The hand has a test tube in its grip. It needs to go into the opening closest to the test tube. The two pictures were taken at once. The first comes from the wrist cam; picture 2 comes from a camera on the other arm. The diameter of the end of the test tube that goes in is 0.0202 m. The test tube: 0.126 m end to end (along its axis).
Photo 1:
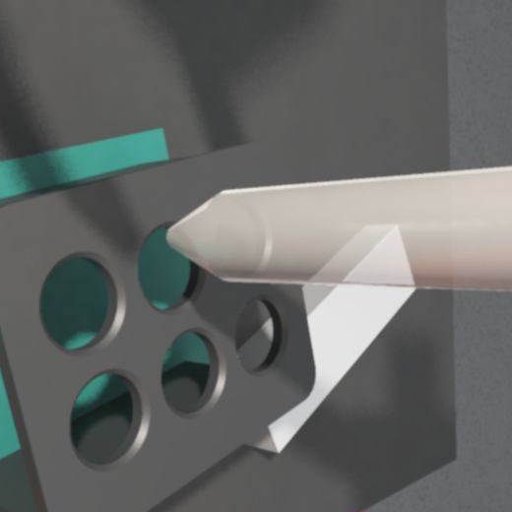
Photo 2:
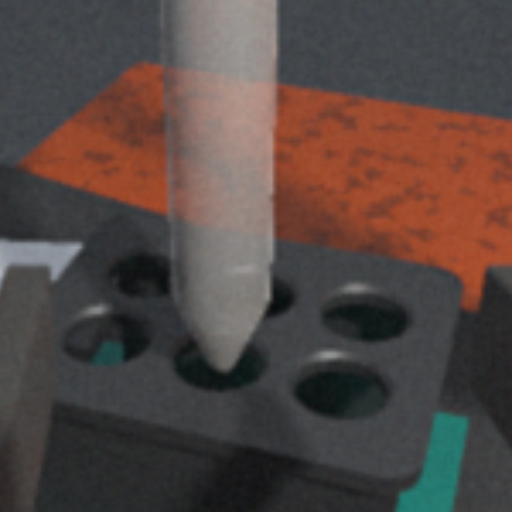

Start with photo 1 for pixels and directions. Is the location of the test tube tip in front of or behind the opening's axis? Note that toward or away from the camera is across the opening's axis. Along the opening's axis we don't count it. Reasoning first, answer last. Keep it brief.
Photo 1: tip at (174, 237), opening at (173, 268)
Photo 2: tip at (221, 362), opening at (218, 358)
Let g be the gap along the axis, d the offset away from photo 1's camera, and s the offset downward in photo 1
s ≈ -7.6 mm
In photo 1 it looks 0.0 mm out along the axis: 0.68 g + 0.73 d + 0.02 s = 0.0
In photo 2 it looks 0.7 mm across the axis (right is positive): -0.85 d + 0.53 s = 0.7
Solving: g = 6.2 mm, d = -5.6 mm
Answer: In front
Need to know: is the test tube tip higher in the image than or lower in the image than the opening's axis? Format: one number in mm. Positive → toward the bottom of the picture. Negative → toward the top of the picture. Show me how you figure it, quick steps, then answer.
Tip at (174, 237), opening at (173, 268)
Gap along the axis ≈ 6.4 mm
Pushed straight in, it lands at (156, 237)
Its miss has a component of 30.7 px toward the top of the picture
Scale that way ≈ 4.01 px/mm
Offset = 30.7 / 4.01 = 7.7 mm
Answer: -7.7
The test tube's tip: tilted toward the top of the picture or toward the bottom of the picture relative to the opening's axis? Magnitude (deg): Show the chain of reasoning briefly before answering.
Tip at (174, 237)
50 mm back along its center line: (358, 232)
If it were straight, that would be at (354, 232)
The difference has a component of 0.4 px toward the bottom of the picture
At about 5.26 px/mm, that's 0.4 / 5.26 = 0.1 mm
Its rear end leans asin(0.1 / 50) = 0° that way
Answer: 0 degrees
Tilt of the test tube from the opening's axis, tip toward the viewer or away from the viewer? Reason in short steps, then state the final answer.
If it were straight, the test tube would be seen about 43° from end-on
It's seen about 45° from end-on
Its rear end leans 45 - 43 = 2° away from the viewer, so its tip points toward the viewer
Answer: Toward
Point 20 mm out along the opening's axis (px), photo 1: (232, 269)
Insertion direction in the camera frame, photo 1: [-0.70, 0.00, 0.72]
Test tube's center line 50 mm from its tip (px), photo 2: (219, 157)
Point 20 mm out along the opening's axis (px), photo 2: (219, 287)
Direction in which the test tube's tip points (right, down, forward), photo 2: [0.05, 0.80, 0.59]
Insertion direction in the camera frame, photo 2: [0.03, 0.79, 0.61]
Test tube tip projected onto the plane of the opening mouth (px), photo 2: (221, 384)
